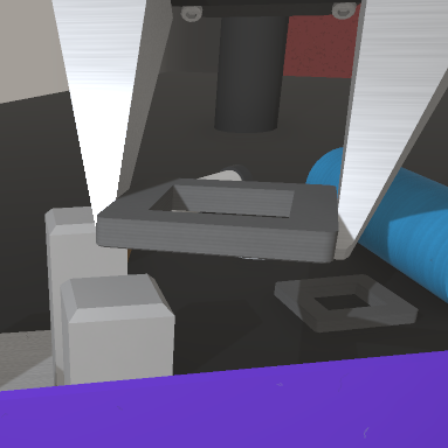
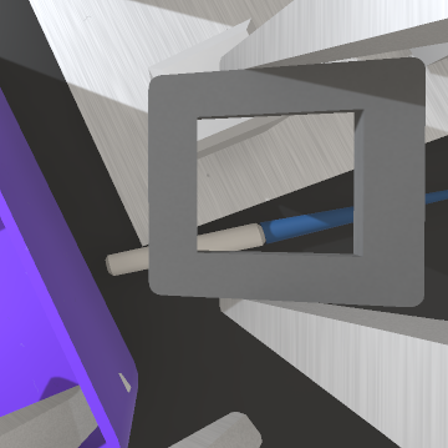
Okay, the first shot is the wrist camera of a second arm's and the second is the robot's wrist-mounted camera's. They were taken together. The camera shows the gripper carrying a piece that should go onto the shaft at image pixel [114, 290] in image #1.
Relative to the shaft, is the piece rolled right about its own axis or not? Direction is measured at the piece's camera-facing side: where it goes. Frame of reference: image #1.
no
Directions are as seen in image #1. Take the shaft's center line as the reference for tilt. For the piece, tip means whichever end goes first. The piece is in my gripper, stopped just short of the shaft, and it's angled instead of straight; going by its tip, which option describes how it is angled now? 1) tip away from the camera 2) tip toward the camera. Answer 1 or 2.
2
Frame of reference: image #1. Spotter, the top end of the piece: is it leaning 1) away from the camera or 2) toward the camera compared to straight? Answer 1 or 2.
1
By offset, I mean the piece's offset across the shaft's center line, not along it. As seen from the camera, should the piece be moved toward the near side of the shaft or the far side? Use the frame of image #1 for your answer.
near
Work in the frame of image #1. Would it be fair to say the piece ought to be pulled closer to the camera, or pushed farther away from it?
pulled
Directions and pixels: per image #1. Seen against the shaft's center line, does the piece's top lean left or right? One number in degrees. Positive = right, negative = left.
1
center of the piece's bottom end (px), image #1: (222, 227)
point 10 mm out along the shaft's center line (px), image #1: (114, 242)
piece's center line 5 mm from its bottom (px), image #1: (225, 201)
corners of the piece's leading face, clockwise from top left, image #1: (93, 246), (143, 200), (332, 210), (333, 264)
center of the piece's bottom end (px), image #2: (271, 184)
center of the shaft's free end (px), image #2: (221, 86)
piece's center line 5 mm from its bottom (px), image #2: (276, 184)
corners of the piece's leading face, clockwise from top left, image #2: (148, 80), (412, 61), (411, 302), (148, 290)
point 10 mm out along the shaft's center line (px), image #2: (224, 78)
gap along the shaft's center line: 12 mm
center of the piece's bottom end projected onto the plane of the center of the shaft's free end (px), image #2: (262, 184)
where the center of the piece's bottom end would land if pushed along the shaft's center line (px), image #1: (218, 285)
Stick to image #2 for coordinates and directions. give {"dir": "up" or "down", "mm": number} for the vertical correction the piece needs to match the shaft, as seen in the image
{"dir": "up", "mm": 20}
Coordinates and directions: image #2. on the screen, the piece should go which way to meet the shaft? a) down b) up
b
